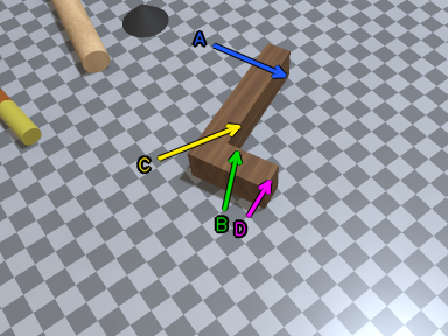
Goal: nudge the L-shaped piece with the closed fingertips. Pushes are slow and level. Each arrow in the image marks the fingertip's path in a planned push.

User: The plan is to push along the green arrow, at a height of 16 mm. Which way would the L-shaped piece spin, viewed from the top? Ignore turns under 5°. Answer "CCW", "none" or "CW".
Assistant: none
